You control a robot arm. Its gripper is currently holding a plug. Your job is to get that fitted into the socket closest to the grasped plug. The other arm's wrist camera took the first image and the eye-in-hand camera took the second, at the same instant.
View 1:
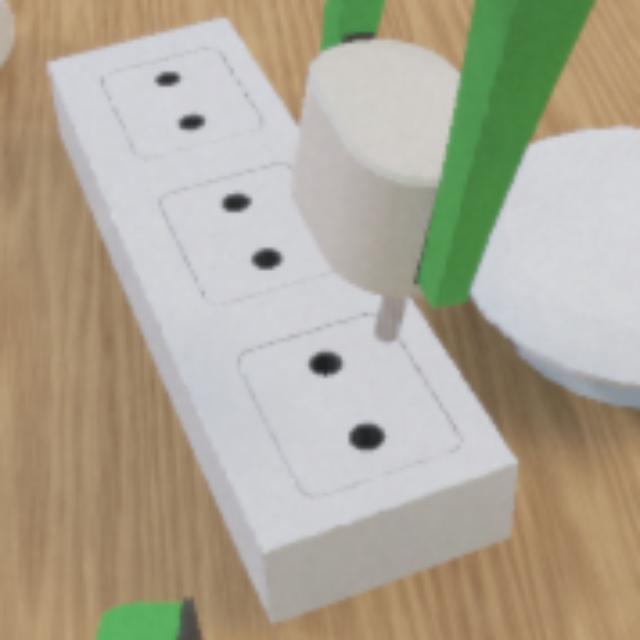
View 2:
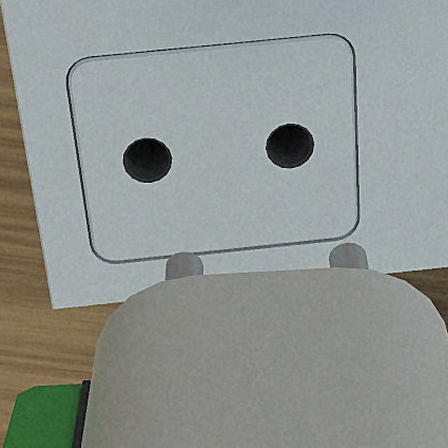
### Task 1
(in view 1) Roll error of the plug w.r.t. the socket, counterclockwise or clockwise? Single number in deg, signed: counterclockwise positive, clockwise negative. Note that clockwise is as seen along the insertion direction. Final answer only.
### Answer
0

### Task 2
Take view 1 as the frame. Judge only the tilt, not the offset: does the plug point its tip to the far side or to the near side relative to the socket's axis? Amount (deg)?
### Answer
Far side, 1°

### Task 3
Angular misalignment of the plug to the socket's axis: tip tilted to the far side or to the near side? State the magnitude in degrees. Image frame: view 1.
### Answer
Far side, 1°

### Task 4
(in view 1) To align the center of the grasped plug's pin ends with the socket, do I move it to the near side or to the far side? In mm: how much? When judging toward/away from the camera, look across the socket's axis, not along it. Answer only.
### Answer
Near side, 5.4 mm

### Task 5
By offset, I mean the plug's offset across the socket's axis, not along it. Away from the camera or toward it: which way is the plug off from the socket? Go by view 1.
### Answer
away

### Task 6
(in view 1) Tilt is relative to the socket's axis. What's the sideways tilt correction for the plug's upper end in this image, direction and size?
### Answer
Left, 10°

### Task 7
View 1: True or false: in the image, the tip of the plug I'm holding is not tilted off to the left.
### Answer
False
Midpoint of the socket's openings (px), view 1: (345, 399)
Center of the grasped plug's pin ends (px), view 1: (363, 295)
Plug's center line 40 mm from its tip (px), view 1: (407, 106)
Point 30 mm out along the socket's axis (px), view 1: (340, 274)
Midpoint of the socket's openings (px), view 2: (219, 153)
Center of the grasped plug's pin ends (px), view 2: (265, 259)
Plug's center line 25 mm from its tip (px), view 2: (275, 422)
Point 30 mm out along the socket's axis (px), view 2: (238, 264)
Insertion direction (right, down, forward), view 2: [-0.08, -0.40, 0.91]
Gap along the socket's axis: 20.0 mm
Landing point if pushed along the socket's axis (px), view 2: (249, 187)
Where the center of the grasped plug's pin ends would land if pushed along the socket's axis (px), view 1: (365, 376)

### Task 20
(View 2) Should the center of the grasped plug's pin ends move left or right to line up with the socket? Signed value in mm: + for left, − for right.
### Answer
3.1

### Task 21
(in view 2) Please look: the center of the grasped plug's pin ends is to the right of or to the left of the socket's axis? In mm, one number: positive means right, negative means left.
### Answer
3.1
